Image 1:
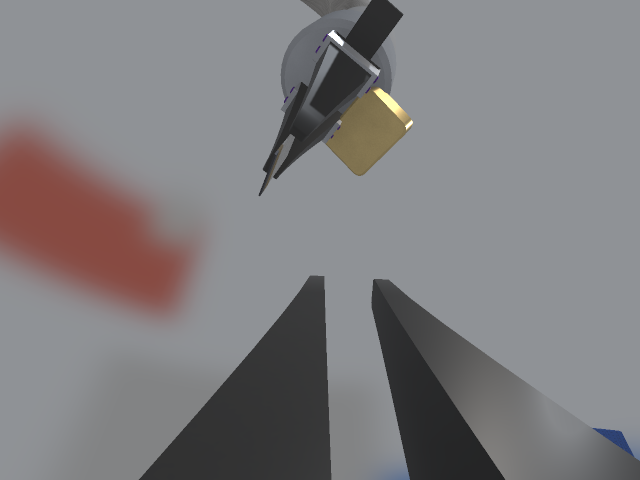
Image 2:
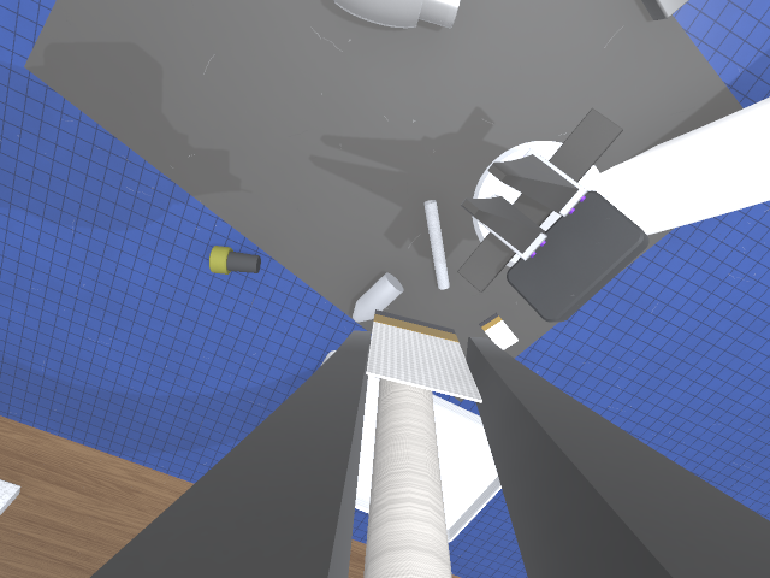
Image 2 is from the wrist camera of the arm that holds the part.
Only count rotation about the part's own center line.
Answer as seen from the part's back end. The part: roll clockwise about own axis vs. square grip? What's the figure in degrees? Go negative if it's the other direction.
11

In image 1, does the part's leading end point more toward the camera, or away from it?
Toward
